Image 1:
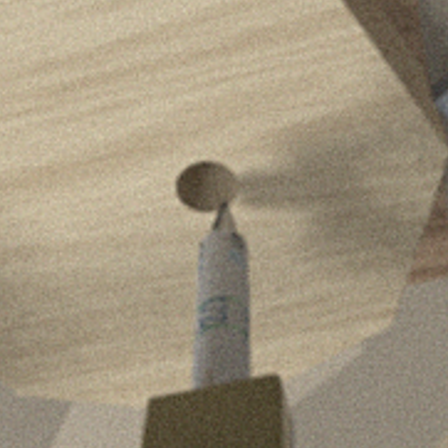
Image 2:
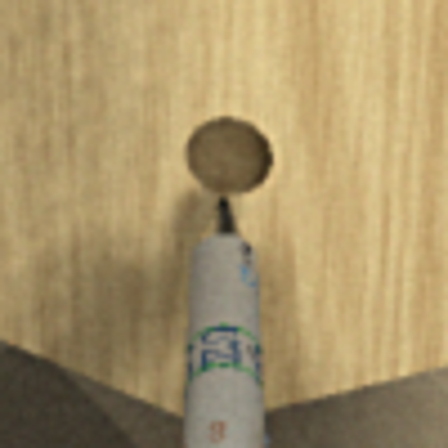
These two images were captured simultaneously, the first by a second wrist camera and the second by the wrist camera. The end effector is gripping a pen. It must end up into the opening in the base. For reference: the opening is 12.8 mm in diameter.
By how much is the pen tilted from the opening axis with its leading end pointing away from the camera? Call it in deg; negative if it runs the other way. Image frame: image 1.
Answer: 7
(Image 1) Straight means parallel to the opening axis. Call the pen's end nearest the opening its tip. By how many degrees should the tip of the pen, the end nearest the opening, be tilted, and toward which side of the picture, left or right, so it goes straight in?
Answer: 2° to the left
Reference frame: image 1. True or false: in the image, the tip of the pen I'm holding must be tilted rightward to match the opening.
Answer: False
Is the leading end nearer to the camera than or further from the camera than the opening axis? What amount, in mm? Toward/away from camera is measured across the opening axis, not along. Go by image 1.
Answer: Nearer, 0.9 mm
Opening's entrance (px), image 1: (206, 187)
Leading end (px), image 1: (224, 202)
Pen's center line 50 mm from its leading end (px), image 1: (221, 358)
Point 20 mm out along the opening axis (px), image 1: (208, 249)
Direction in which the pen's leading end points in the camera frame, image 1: [0.00, -0.46, 0.89]
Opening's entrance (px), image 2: (229, 156)
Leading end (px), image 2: (223, 200)
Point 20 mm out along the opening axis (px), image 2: (210, 224)
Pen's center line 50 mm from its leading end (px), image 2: (223, 410)
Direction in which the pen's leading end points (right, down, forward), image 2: [0.00, -0.46, 0.89]
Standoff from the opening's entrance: 6.7 mm
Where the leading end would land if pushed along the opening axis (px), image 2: (229, 178)
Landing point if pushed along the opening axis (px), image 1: (223, 183)
